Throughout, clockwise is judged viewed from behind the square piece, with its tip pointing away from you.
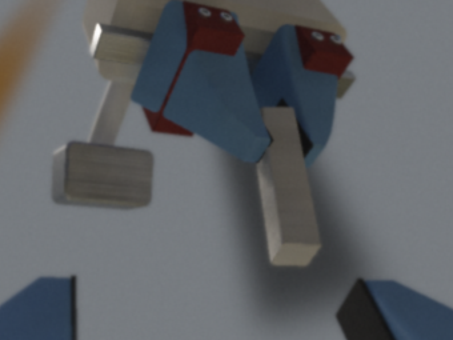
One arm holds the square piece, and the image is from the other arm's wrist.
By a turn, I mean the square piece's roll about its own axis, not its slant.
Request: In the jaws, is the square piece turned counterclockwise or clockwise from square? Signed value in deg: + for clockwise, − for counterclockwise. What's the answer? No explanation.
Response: 18
